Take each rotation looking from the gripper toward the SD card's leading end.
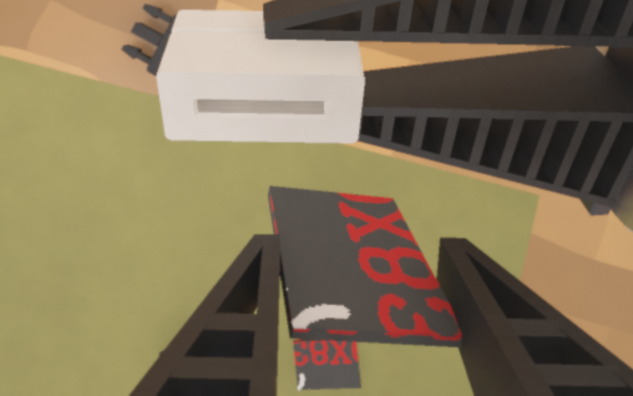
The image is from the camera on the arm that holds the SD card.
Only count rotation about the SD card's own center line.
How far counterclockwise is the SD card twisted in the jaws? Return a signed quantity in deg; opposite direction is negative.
-10

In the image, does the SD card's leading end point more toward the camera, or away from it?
away

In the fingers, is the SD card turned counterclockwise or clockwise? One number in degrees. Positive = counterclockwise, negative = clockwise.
-10
